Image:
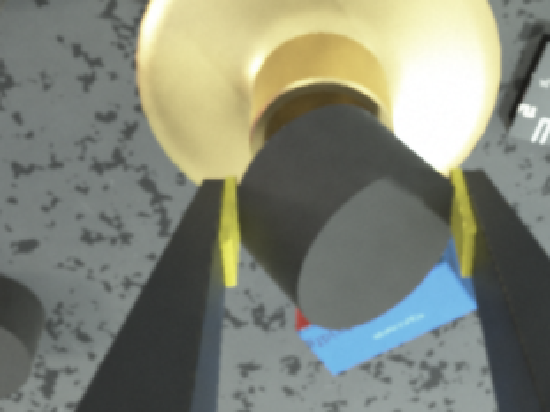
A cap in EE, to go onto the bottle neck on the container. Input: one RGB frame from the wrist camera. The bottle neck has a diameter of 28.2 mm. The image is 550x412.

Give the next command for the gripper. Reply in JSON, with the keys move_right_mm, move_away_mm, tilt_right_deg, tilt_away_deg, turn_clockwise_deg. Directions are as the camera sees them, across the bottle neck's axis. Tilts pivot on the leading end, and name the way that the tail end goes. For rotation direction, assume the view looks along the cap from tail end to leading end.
{"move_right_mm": 2.5, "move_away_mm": -1.5, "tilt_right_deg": -33, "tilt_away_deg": -8, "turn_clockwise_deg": 0}

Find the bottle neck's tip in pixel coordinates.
[323, 144]

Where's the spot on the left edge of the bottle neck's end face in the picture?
[252, 147]

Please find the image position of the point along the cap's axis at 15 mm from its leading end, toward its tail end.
[359, 231]

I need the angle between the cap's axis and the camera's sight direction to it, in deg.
51

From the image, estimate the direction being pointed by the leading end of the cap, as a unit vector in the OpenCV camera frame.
[-0.58, -0.54, 0.61]

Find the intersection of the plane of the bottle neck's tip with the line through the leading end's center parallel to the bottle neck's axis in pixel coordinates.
[310, 151]
